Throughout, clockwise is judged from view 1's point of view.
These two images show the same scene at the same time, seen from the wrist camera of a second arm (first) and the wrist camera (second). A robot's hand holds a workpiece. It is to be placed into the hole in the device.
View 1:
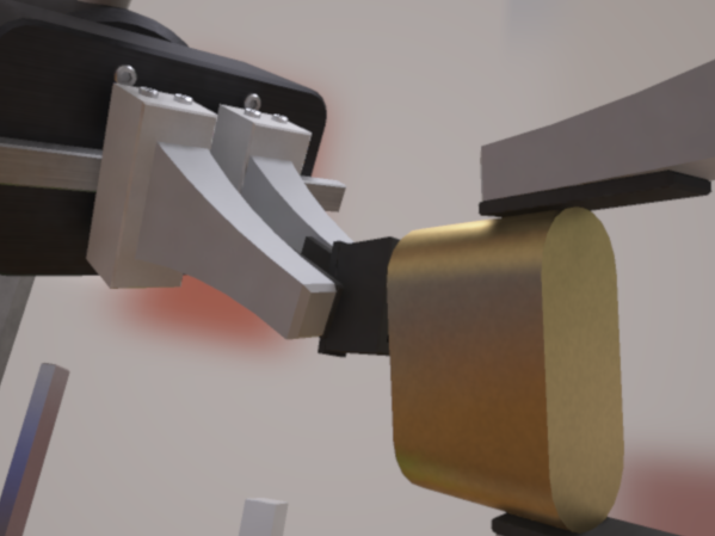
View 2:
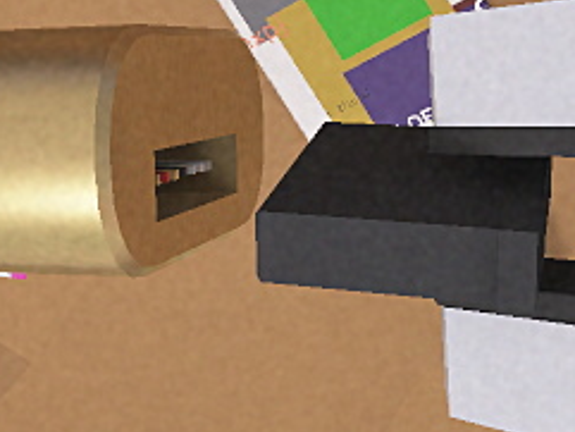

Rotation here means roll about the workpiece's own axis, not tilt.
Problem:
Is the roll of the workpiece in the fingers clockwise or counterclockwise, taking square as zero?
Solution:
clockwise

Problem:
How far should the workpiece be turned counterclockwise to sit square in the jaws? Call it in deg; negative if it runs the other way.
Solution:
+13
